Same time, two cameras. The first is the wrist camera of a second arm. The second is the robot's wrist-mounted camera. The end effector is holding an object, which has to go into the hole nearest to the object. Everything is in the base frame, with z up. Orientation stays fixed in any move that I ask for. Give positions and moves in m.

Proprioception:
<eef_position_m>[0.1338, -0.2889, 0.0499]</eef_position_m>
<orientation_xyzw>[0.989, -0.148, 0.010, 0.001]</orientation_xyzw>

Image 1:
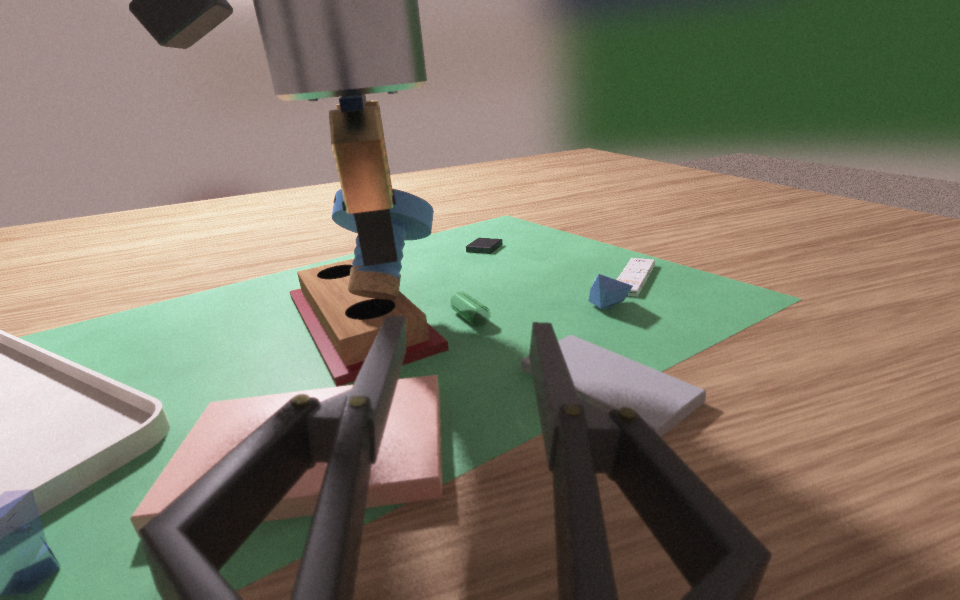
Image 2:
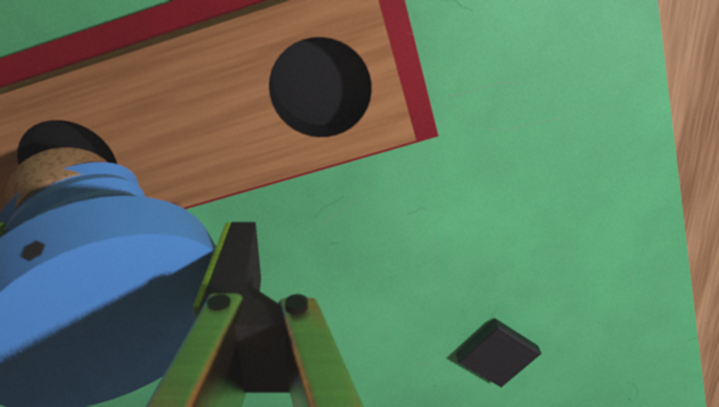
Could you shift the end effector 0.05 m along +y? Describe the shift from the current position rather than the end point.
[0.0000, 0.0500, 0.0000]

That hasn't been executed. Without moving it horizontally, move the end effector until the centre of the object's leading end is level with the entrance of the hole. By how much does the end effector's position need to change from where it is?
[0.0000, 0.0000, -0.0079]

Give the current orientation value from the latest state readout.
[0.989, -0.148, 0.010, 0.001]
